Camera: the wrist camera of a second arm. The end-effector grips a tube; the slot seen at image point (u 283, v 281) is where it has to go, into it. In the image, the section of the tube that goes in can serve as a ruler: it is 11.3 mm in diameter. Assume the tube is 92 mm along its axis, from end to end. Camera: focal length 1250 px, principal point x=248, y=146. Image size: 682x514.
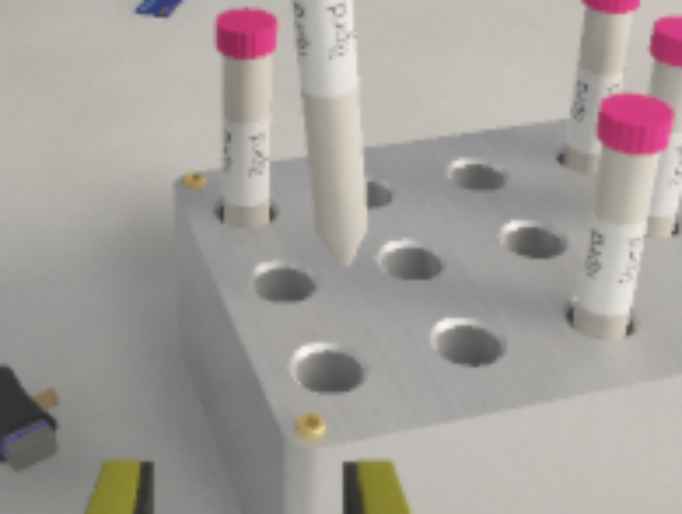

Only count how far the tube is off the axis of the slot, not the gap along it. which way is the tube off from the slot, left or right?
right

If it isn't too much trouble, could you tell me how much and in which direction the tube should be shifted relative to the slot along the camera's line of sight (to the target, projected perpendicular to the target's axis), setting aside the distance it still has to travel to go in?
6 mm away from the camera

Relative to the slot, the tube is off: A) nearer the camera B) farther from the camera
A

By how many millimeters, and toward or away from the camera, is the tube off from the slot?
6 mm toward the camera.

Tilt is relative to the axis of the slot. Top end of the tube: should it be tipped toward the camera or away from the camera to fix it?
away

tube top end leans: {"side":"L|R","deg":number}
{"side":"L","deg":6}
